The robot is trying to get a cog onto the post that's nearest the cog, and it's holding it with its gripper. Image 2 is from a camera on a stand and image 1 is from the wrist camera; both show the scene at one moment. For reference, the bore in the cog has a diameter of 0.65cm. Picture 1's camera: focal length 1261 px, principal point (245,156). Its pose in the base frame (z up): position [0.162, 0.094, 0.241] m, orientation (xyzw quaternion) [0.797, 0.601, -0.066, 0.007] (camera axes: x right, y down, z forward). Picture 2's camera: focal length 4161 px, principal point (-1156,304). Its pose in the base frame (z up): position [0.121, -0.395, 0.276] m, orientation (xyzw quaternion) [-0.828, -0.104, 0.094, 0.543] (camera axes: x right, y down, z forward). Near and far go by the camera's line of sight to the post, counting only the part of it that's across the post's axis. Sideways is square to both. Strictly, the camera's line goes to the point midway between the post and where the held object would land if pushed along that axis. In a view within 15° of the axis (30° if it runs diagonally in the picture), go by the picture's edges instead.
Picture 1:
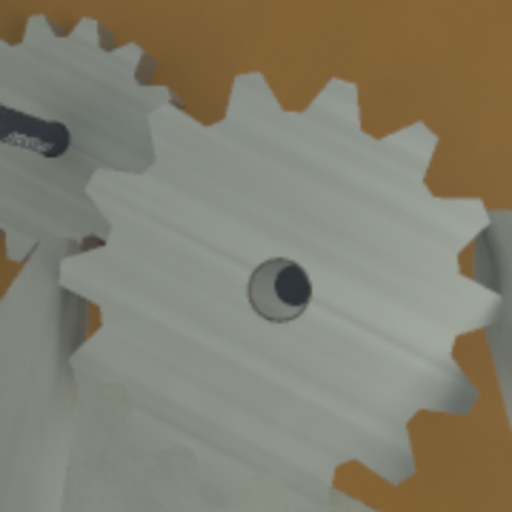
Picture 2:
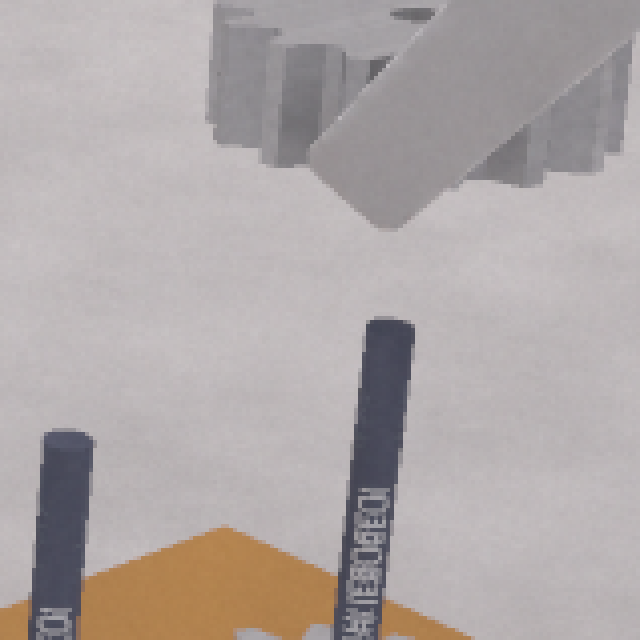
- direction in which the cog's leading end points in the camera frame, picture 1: [0.03, 0.10, 0.99]
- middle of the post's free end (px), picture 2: (390,327)
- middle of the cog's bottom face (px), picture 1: (280,290)
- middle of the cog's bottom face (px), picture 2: (410,135)
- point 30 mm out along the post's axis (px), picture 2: (418,87)
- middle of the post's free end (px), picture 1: (295,285)
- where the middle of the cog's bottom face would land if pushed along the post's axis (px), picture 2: (388,326)
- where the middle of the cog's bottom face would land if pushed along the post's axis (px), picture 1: (295,283)
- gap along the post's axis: 24 mm
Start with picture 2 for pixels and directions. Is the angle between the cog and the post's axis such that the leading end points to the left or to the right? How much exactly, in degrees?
1° right
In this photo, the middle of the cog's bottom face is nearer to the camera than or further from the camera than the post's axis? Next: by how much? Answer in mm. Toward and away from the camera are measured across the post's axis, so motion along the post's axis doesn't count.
0 mm
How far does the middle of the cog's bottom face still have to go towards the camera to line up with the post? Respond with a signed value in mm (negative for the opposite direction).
0
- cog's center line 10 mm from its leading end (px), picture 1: (279,290)
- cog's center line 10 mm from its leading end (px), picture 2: (418,50)
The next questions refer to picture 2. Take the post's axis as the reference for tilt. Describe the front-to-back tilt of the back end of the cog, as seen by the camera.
Leaning away from the camera
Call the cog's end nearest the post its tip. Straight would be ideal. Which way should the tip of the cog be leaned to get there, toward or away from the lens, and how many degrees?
Away from the lens, 5°
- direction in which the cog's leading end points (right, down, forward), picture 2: [0.03, 0.95, 0.31]
